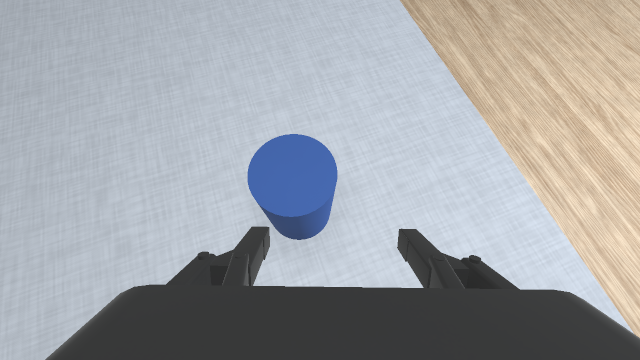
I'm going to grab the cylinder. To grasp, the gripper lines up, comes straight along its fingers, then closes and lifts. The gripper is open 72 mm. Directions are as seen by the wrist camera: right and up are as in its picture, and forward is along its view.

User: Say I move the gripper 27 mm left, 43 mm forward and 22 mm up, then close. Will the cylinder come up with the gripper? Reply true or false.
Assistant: true

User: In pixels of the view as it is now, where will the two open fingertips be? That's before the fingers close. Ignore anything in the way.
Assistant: [244, 192] and [343, 194]

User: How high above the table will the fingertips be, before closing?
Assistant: 79 mm
